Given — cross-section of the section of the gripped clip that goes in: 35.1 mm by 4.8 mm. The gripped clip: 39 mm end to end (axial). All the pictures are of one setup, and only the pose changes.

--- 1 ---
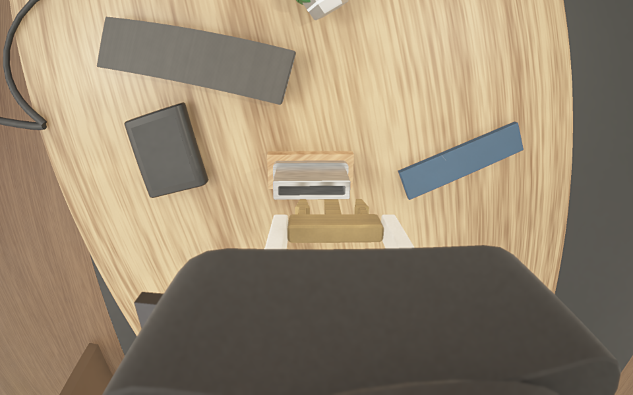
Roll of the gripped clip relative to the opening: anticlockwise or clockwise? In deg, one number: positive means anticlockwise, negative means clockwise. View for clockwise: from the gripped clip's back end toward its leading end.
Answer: 0.0
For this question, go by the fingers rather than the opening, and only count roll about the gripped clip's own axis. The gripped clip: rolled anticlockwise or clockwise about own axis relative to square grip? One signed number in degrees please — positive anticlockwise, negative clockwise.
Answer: 0.0
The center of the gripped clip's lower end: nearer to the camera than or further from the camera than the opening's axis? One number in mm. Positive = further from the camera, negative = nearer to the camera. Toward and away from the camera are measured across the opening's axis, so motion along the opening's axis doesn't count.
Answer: +4
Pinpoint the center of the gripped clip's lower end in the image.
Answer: (331, 203)

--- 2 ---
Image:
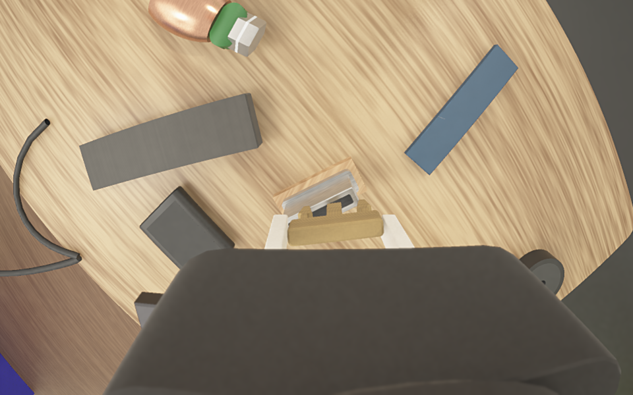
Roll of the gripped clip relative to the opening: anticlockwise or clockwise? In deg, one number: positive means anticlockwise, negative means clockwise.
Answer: -19.7
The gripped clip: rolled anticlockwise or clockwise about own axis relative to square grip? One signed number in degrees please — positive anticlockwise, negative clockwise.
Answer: +7.7
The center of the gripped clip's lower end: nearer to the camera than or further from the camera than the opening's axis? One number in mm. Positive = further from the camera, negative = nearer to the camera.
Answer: -3
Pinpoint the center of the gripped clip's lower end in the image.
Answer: (334, 207)

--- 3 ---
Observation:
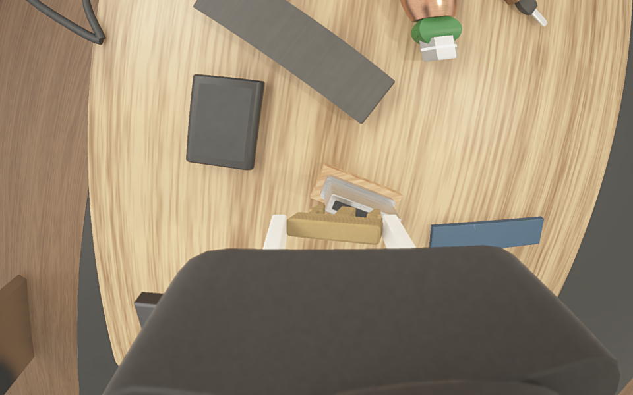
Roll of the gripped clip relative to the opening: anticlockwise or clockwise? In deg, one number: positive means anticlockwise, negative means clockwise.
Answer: +21.1
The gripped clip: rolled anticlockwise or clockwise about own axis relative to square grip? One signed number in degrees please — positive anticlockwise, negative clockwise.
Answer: -1.2
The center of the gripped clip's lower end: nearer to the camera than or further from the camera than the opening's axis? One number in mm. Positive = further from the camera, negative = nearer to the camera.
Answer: -8
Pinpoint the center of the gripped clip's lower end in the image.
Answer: (348, 211)

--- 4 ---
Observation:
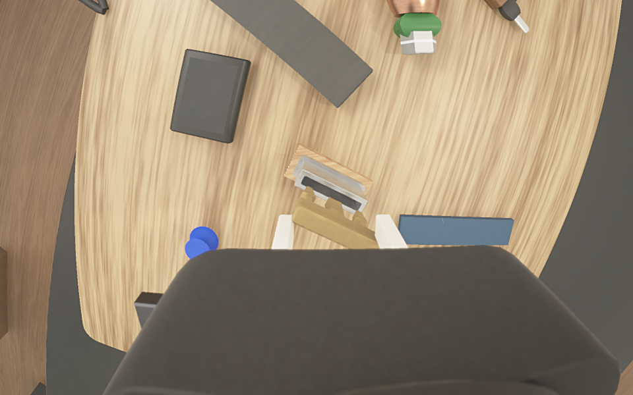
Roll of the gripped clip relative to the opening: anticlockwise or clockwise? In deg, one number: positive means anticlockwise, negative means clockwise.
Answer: 0.0
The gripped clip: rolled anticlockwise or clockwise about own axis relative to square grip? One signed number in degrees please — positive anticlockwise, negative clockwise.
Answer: -26.7
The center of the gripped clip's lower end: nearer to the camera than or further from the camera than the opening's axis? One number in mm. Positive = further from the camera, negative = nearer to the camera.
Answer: 0
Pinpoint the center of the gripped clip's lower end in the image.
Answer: (333, 203)

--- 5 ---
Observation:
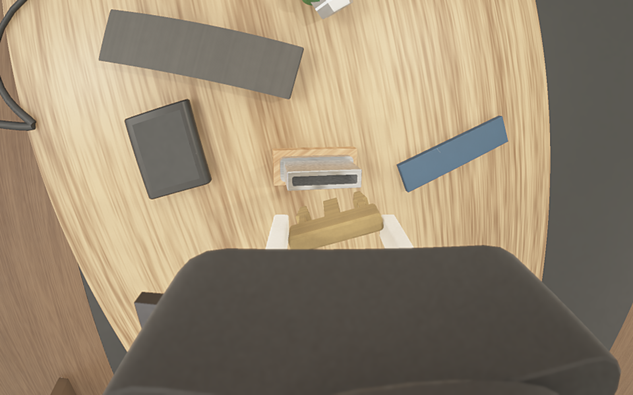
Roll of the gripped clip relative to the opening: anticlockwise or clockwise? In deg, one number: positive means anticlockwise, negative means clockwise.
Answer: +16.3
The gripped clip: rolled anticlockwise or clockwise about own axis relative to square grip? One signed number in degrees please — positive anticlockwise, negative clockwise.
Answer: +16.3
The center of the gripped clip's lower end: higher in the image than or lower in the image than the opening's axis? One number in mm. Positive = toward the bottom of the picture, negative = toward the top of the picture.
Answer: +8
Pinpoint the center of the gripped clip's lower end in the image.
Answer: (330, 203)

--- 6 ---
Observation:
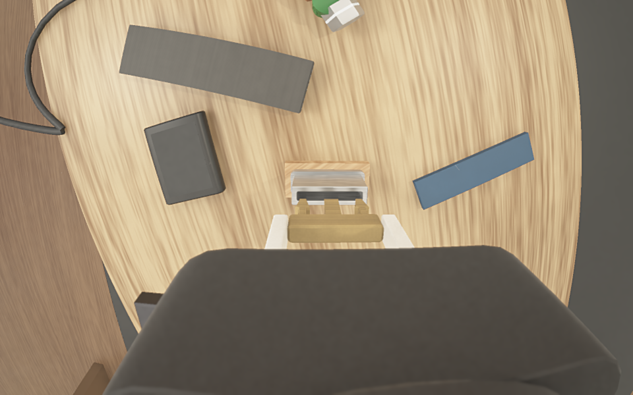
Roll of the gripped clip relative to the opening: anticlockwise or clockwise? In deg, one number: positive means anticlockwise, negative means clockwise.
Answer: 0.0
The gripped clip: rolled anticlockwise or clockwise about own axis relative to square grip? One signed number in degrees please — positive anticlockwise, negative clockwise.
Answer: 0.0
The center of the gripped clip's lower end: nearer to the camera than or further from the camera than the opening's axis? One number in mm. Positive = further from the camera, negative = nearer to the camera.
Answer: 0
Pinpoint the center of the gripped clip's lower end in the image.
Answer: (331, 203)

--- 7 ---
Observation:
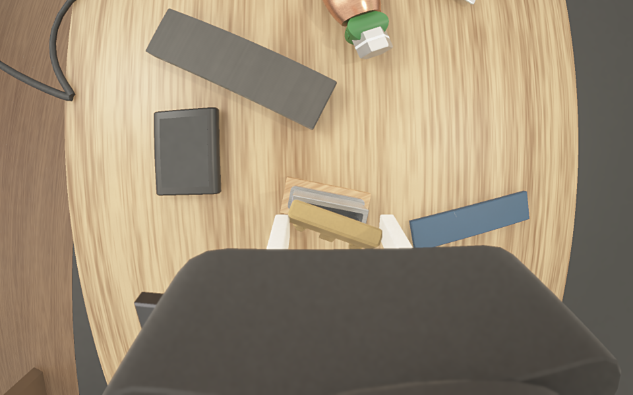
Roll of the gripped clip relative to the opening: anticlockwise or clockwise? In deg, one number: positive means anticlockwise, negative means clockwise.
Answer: -8.6
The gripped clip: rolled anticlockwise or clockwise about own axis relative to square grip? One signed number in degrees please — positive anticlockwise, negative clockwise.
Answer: -19.1
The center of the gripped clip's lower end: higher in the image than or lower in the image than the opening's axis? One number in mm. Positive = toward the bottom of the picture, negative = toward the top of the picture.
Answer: +11
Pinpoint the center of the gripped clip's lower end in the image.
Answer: (326, 235)

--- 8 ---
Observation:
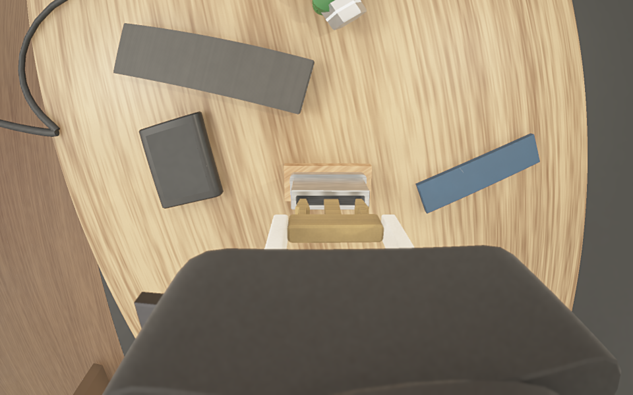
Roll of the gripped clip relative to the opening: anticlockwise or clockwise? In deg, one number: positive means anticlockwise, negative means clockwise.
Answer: 0.0
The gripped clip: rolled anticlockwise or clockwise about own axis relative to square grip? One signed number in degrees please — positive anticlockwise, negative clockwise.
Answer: 0.0
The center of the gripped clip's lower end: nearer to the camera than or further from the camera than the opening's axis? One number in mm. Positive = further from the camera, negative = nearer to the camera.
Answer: 0
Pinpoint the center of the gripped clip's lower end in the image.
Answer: (331, 203)
